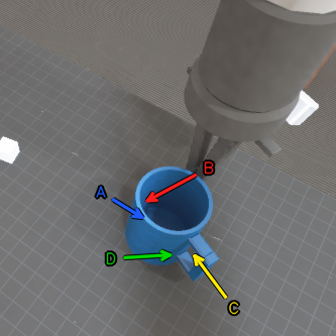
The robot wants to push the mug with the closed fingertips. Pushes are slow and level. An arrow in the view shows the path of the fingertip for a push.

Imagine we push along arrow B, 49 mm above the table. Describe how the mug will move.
It slides, and turns counterclockwise by about 35° (seen from above).

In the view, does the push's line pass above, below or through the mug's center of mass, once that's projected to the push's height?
Above it

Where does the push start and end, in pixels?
From [195, 175] to [147, 200]
